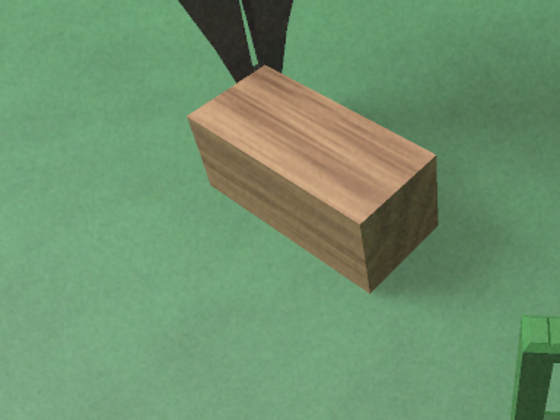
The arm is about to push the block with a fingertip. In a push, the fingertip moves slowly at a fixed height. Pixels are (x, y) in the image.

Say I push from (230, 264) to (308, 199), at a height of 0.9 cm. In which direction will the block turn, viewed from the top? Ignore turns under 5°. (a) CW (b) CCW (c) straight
c
